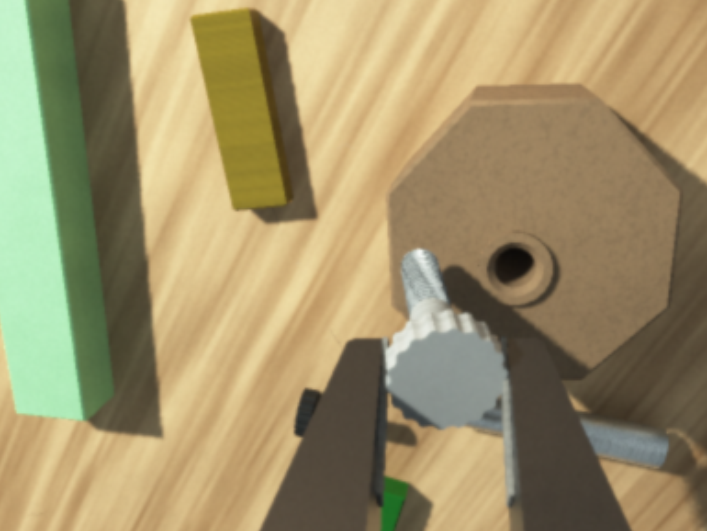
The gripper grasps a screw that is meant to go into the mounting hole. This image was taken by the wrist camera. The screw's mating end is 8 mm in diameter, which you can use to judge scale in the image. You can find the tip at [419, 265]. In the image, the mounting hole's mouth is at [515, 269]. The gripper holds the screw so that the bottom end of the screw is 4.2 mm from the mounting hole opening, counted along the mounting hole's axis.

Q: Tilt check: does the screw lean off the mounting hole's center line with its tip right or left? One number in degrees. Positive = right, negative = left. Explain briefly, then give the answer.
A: Tip at [419, 265]
30 mm back along its center line: [437, 340]
If it were straight, that would be at [401, 318]
The difference has a component of 38.3 px right
At about 5.87 px/mm, that's 38.3 / 5.87 = 6.5 mm
Its rear end leans asin(6.5 / 30) = 13° that way, so its tip points left
So: -13

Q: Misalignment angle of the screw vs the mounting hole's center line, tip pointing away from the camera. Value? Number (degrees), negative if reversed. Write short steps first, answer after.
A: If it were straight, the screw would be seen about 18° from end-on
It's seen about 26° from end-on
Its rear end leans 26 - 18 = 8° farther from the camera, so its tip points closer to the camera
So: -8

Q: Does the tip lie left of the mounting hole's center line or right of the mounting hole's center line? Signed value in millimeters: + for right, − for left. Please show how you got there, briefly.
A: Tip at [419, 265], mounting hole at [515, 269]
Gap along the axis ≈ 4.2 mm
Pushed straight in, it lands at [421, 260]
Its miss has a component of 94.1 px left
Scale that way ≈ 4.76 px/mm
Offset = 94.1 / 4.76 = 19.8 mm
So: -19.8

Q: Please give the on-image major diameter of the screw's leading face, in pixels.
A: 37 px

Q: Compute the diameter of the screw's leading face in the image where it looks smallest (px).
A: 34 px

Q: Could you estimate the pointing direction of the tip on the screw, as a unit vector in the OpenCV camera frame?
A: [-0.12, -0.54, 0.83]

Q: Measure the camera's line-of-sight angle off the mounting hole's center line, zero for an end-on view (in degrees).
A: 17°

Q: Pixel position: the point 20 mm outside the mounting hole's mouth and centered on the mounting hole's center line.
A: [516, 302]
